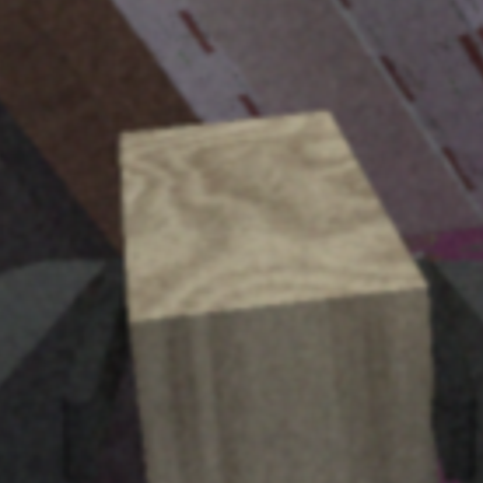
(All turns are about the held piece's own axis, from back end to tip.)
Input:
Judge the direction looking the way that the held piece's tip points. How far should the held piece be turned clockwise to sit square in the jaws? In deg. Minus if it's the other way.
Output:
4.9
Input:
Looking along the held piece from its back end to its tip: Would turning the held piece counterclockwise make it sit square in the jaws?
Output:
No
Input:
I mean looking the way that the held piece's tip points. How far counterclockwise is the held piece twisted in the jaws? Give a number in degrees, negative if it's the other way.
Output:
4.9
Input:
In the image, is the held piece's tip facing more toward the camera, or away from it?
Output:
Away
